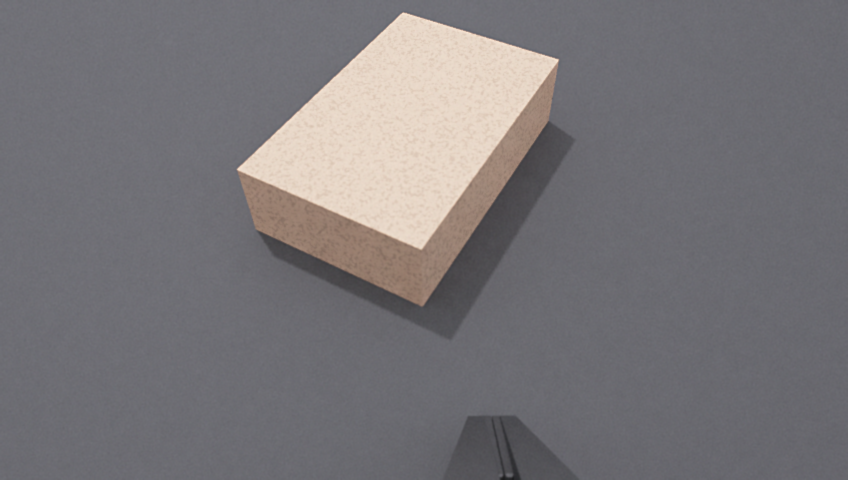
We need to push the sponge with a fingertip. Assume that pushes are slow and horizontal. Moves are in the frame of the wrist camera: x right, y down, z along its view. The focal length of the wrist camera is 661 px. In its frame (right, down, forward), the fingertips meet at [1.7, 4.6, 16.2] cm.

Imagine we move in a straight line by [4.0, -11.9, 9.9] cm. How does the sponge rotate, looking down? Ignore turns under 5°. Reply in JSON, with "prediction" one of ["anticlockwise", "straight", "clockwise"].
{"prediction": "straight"}

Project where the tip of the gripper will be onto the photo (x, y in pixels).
[568, 54]
